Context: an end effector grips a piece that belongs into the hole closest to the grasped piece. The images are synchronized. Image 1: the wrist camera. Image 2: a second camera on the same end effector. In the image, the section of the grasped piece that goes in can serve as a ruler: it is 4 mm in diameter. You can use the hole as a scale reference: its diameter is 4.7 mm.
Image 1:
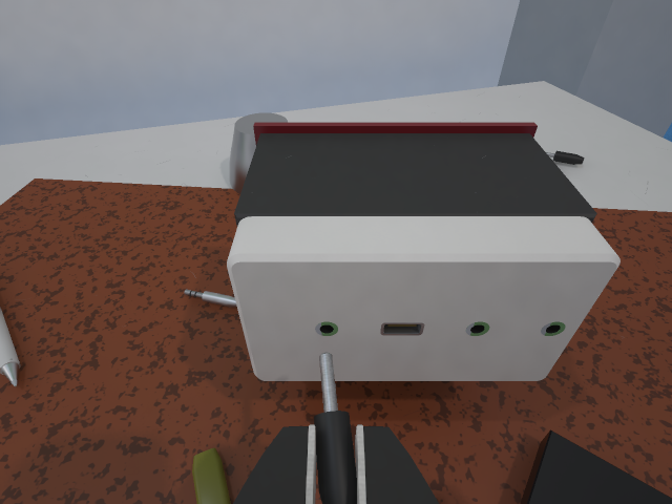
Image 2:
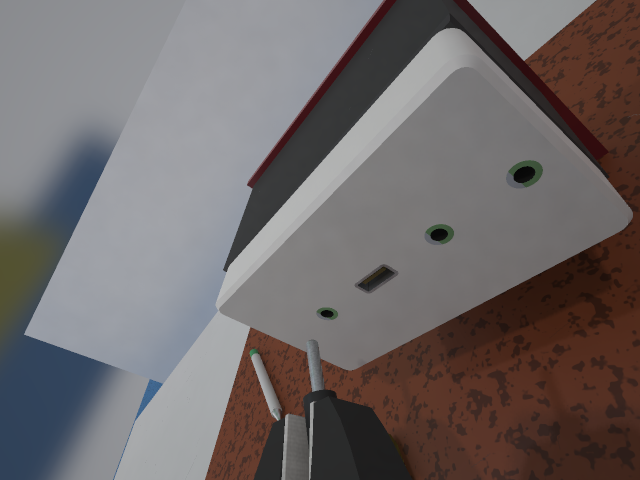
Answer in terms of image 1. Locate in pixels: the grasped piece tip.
[325, 354]
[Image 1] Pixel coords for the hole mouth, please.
[326, 329]
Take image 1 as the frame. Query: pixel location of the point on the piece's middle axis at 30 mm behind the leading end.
[336, 464]
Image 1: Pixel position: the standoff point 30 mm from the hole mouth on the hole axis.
[324, 415]
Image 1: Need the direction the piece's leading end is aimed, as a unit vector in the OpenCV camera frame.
[-0.11, -0.80, 0.59]
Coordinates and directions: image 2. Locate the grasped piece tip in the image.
[311, 341]
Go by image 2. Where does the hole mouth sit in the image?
[327, 313]
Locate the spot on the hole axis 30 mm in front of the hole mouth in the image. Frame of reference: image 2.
[319, 397]
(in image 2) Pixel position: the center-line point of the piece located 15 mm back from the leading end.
[318, 386]
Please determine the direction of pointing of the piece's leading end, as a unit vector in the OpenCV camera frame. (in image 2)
[-0.15, -0.71, 0.68]
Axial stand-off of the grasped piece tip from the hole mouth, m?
0.013 m
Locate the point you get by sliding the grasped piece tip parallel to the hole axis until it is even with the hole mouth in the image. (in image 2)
[315, 308]
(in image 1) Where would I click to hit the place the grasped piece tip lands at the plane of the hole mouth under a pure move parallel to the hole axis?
[326, 319]
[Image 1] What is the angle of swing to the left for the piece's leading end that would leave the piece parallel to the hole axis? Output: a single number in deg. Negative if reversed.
-7
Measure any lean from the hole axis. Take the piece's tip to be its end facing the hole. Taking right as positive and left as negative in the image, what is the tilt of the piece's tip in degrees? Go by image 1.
-7°
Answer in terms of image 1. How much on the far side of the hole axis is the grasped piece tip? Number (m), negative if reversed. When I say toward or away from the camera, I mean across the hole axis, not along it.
-0.005
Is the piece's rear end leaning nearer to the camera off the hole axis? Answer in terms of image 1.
no
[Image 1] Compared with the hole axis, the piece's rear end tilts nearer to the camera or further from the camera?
further
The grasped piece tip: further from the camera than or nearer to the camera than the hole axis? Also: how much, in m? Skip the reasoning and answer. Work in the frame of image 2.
nearer, 0.003 m
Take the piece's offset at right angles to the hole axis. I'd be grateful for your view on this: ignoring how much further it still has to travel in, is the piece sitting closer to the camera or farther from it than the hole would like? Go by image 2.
closer
